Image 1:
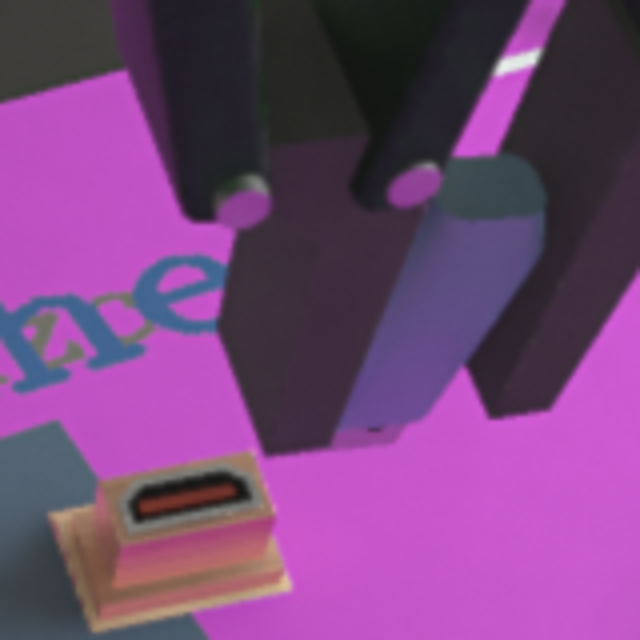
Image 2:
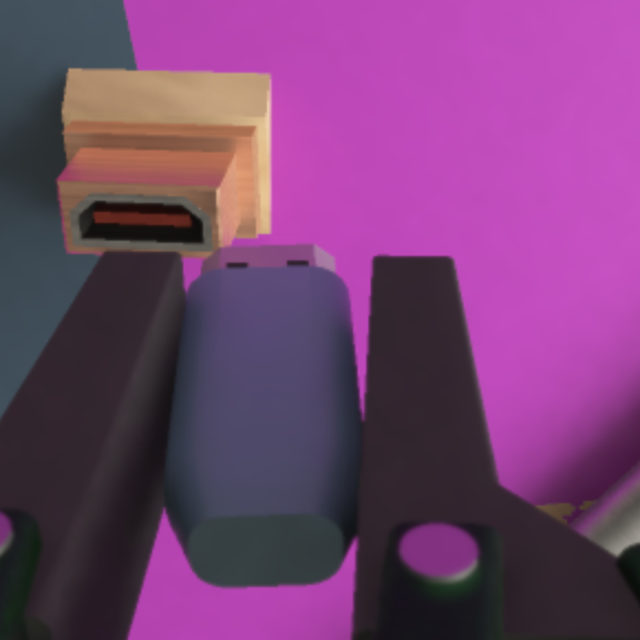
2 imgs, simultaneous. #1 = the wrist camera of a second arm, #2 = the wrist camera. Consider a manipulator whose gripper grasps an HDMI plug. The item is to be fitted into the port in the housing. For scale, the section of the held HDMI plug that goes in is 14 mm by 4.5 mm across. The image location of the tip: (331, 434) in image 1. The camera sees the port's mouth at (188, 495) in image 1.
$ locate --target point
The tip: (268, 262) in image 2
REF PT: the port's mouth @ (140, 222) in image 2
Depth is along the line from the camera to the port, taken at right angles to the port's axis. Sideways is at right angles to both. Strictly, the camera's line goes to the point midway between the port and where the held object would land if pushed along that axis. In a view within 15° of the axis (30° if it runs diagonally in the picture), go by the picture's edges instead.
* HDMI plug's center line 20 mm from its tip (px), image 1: (397, 329)
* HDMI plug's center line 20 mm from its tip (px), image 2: (267, 374)
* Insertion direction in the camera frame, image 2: [0.12, -0.50, 0.86]
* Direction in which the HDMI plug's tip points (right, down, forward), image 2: [-0.03, -0.55, 0.84]
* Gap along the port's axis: 7.6 mm
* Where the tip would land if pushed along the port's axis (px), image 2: (279, 230)
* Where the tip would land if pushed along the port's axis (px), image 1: (319, 472)

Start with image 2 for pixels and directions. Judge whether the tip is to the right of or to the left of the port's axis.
Right

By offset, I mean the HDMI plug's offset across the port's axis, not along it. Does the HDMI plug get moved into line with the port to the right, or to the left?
left

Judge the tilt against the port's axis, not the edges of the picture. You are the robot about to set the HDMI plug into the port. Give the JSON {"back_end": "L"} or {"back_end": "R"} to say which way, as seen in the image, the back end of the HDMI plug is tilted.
{"back_end": "R"}

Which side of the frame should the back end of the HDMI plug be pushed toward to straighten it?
Left

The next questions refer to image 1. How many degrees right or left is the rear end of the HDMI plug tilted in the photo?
9° right.

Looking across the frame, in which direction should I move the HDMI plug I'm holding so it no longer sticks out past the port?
To the left.
